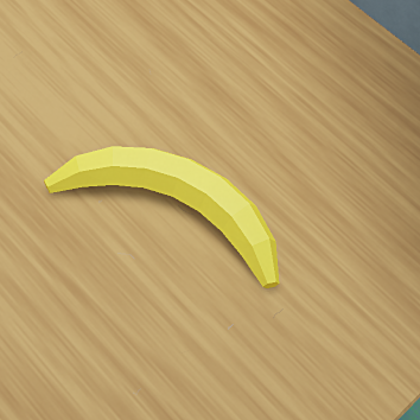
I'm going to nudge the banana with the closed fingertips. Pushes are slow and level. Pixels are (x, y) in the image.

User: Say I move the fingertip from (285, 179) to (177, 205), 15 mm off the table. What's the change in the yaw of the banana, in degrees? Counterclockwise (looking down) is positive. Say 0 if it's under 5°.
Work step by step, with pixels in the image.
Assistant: In the image, it goes mostly left.
The center of mass is at (175, 190).
The push's line passes below the center of mass.
Pushing left, below the center of mass, turns it clockwise.
Answer: -15
